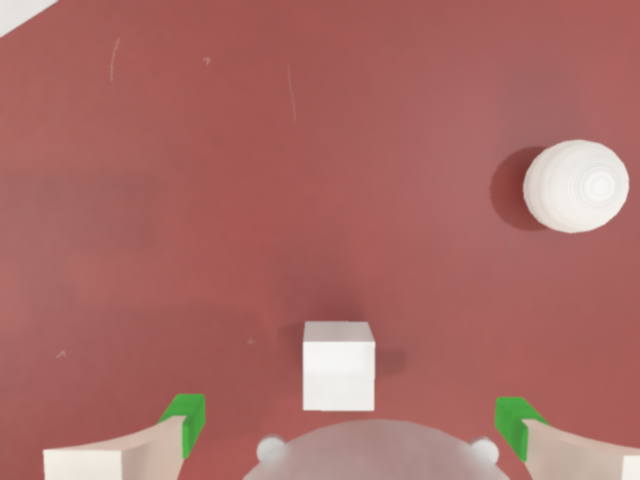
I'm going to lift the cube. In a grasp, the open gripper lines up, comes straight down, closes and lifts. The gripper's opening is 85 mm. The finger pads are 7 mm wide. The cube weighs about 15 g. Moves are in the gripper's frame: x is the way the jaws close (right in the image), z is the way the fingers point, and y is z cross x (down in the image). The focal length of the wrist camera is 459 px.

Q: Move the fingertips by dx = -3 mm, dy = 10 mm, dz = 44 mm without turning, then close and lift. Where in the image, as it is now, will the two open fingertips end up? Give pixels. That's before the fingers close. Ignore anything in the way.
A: [225, 379] and [442, 381]

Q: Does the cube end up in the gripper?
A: Yes

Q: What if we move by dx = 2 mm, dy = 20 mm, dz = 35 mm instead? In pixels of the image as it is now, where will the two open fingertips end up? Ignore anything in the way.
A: [234, 414] and [460, 417]

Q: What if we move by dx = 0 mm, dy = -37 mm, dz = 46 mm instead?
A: [233, 260] and [453, 263]

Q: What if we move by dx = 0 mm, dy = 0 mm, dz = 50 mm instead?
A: [236, 349] and [447, 352]
